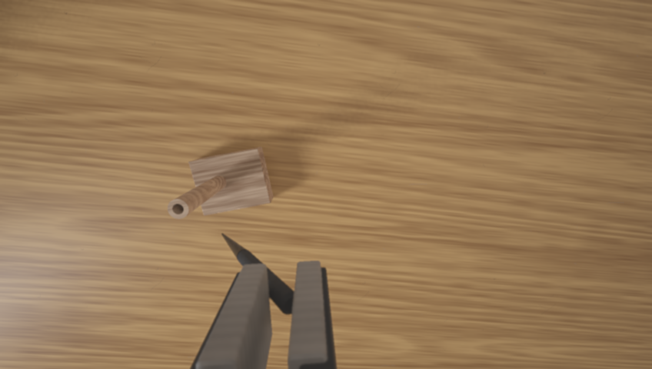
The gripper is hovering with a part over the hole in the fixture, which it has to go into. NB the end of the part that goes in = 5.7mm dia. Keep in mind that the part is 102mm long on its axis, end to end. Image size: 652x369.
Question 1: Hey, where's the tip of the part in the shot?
(222, 234)
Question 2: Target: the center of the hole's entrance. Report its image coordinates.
(178, 209)
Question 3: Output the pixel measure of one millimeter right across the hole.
1.8
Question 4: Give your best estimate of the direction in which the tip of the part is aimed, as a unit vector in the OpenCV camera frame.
[-0.49, -0.03, 0.87]
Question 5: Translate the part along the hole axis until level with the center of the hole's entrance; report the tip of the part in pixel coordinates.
(223, 232)
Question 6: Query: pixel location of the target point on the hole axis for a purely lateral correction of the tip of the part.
(176, 210)
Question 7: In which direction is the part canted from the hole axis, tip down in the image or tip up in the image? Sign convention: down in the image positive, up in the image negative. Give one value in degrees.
+9
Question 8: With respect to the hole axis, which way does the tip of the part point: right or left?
Left
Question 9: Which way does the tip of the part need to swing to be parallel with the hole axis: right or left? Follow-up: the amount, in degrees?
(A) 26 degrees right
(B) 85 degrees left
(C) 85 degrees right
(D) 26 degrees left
A
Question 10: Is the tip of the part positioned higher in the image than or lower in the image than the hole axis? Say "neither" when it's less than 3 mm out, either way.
Lower
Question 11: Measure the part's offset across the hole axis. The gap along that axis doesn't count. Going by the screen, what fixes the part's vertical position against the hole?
Bring it higher
